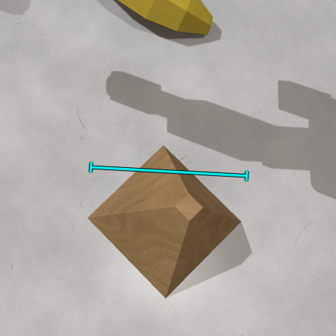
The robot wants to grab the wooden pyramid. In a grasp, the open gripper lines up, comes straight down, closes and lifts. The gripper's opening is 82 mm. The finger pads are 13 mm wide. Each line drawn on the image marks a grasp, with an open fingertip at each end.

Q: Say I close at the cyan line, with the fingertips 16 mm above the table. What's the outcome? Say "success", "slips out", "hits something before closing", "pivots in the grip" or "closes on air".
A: slips out
